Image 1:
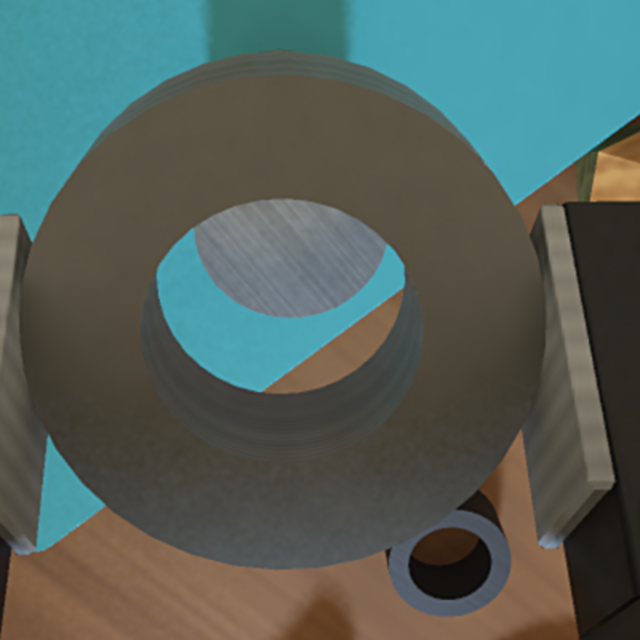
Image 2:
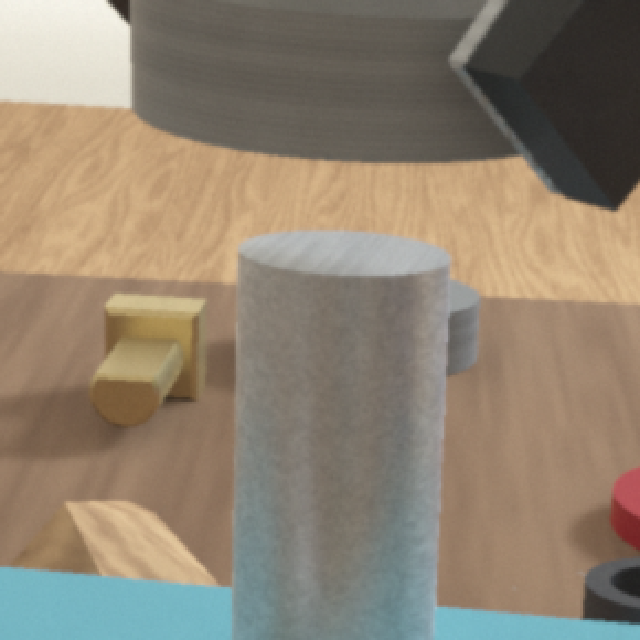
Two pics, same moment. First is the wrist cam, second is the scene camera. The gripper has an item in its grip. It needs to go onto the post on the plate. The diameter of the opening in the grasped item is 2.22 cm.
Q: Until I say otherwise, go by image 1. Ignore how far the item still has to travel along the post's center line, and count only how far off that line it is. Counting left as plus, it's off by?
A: 1 mm
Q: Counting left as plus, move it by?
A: -1 mm
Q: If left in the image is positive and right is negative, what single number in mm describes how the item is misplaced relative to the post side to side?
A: +1 mm
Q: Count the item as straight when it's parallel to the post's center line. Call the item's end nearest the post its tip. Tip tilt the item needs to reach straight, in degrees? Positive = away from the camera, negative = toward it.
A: -2°
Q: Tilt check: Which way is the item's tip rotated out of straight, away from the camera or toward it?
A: The tip is rotated 2° away from the camera.
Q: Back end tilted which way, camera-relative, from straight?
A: Toward the camera.
